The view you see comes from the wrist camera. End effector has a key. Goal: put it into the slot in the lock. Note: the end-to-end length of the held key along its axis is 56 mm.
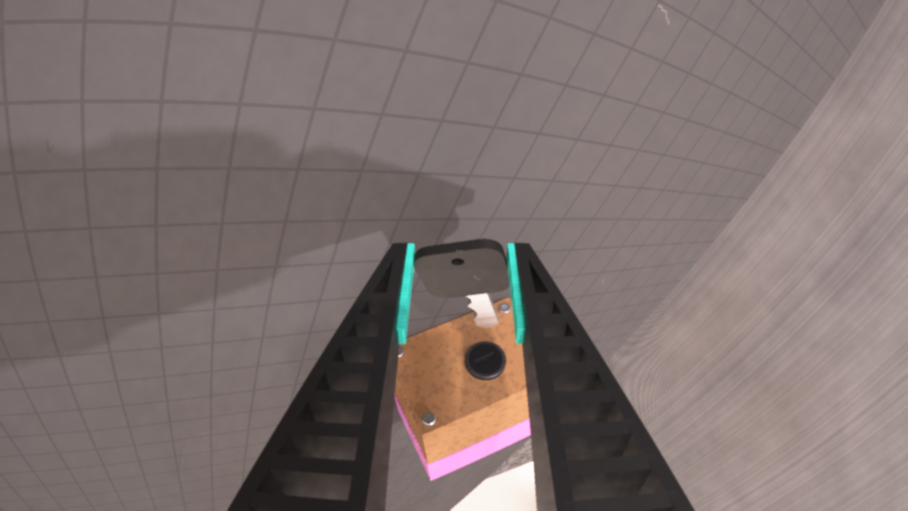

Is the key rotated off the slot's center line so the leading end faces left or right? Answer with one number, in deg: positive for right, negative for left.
13
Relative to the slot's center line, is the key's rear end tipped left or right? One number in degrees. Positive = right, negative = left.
-13
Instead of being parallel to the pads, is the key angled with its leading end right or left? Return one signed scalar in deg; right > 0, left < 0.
13
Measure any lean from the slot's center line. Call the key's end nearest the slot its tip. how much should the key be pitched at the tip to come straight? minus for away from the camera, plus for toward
+8°
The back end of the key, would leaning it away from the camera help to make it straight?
Yes
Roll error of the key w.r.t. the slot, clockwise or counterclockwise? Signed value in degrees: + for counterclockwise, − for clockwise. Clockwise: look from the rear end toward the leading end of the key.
-26
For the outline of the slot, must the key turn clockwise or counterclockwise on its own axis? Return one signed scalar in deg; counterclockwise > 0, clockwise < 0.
26
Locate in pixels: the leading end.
(488, 324)
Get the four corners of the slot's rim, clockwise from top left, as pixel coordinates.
(474, 360), (493, 352), (496, 357), (477, 365)
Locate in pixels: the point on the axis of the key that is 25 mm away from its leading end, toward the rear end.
(474, 295)
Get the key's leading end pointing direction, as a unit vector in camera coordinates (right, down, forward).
[0.23, 0.52, 0.83]
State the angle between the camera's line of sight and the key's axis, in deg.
26
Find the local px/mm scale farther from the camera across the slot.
2.0
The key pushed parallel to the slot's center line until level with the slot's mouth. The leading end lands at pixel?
(484, 361)
